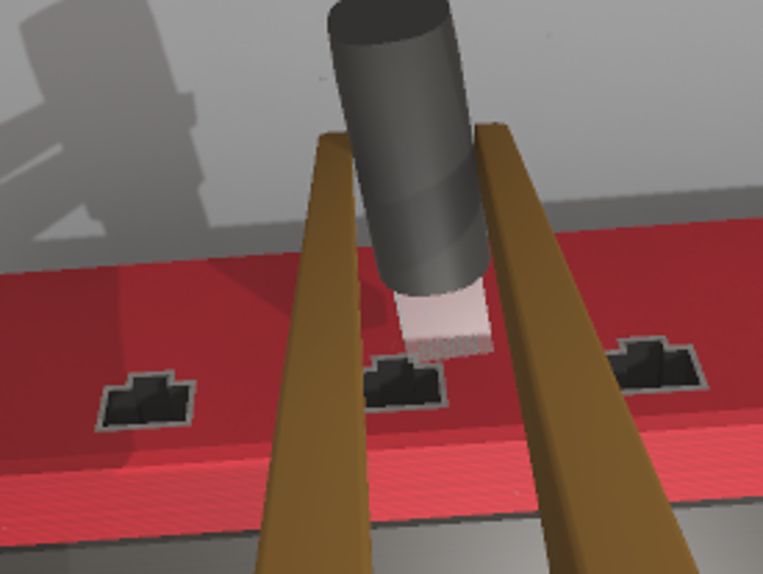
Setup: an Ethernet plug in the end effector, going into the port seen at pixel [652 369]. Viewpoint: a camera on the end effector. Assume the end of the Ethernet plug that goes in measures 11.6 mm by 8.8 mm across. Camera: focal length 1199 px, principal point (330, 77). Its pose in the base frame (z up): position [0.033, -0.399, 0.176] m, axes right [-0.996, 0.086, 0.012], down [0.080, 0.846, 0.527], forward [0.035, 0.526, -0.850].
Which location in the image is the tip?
(449, 341)
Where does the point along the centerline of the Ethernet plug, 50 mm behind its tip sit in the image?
(391, 34)
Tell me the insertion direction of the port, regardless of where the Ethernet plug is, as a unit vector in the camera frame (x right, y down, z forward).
[0.09, 0.85, 0.53]
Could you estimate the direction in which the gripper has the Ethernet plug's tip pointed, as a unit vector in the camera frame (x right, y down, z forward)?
[0.19, 0.83, 0.53]
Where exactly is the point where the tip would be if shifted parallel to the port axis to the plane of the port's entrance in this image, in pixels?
(451, 382)
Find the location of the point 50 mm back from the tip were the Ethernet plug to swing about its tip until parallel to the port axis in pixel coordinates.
(434, 27)
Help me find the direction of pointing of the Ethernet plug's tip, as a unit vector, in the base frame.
[-0.10, 0.99, -0.01]
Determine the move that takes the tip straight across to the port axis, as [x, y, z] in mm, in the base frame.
[-28.2, 0.0, 0.2]
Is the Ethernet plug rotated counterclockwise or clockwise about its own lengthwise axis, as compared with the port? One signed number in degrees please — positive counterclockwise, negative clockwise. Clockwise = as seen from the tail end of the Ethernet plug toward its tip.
0
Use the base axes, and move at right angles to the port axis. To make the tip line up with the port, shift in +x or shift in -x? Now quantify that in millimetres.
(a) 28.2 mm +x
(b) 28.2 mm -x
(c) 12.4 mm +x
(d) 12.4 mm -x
b
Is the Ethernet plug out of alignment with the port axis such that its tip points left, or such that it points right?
right
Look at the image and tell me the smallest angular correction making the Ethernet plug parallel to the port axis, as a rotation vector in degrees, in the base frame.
[1, 0, -6]
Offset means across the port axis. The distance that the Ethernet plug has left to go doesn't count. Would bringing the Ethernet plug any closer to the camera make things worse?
Yes
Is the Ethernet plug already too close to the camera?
Yes
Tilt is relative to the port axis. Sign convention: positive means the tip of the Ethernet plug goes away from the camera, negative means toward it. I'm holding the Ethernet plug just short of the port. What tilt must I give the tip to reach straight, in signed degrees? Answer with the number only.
-2
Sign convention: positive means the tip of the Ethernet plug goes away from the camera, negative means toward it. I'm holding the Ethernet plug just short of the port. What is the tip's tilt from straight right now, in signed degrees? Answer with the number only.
2
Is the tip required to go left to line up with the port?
no
